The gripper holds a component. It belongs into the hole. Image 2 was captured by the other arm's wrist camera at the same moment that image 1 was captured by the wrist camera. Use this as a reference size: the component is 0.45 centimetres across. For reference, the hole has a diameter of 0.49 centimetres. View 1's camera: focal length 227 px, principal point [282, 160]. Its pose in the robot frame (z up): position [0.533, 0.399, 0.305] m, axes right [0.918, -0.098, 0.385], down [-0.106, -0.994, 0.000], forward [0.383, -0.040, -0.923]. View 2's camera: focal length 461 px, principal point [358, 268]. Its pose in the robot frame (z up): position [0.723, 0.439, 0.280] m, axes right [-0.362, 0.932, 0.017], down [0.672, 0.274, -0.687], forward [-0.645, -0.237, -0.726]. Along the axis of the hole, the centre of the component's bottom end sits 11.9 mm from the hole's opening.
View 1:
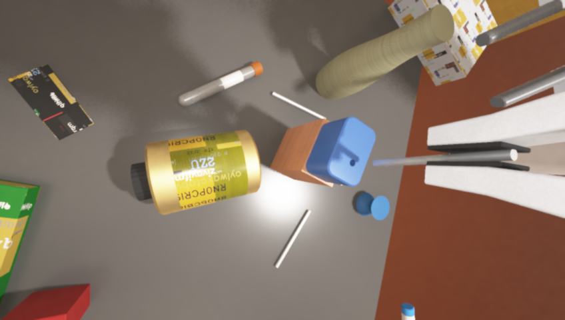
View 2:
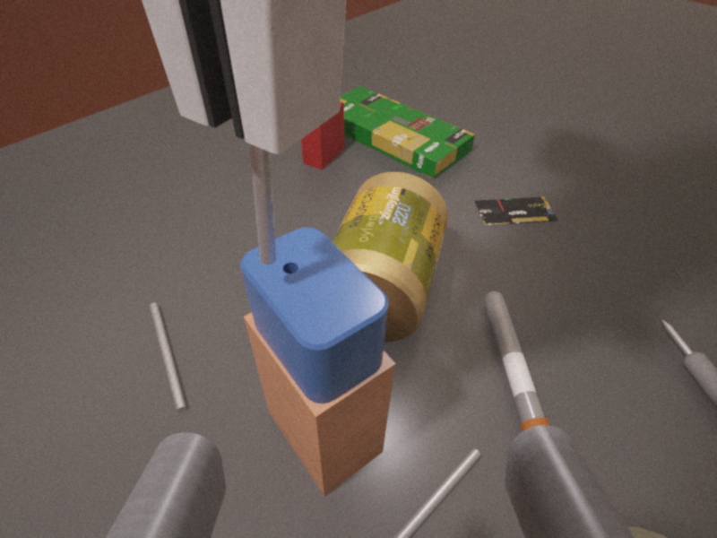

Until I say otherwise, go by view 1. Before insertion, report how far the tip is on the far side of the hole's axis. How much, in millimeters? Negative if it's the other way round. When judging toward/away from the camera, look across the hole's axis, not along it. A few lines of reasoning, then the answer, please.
View 1: tip at [375, 163], hole at [352, 162]
View 2: tip at [268, 259], hole at [290, 267]
Let g be the gap along the axis, d the offset away from view 1's camera, and s the offset downward in view 1
s ≈ 0.0 mm
In view 1 it looks 14.6 mm out along the axis: 0.64 g + 0.77 d = 14.6
In view 2 it looks 3.2 mm out along the axis: 0.69 g - 0.56 d + 0.46 s = 3.2
Solving: g = 12.0 mm, d = 9.0 mm
=> 9.0
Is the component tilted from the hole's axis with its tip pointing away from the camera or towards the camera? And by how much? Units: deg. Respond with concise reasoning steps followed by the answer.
If it were straight, the component would be seen about 45° from end-on
It's seen about 43° from end-on
Its tail end leans 45 - 43 = 2° towards the camera, so its tip points away from the camera
=> away, 2°
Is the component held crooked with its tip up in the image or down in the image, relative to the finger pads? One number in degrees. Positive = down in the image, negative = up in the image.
3
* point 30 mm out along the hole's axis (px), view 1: [387, 163]
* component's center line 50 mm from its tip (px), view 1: [455, 158]
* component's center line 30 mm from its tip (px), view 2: [261, 167]
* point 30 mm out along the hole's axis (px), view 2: [280, 188]
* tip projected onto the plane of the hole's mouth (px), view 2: [273, 287]
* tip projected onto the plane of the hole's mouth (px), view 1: [362, 163]
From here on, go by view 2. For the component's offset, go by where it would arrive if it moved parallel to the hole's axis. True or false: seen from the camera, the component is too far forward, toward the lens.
True
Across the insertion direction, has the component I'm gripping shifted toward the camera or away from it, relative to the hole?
It has shifted toward the camera.
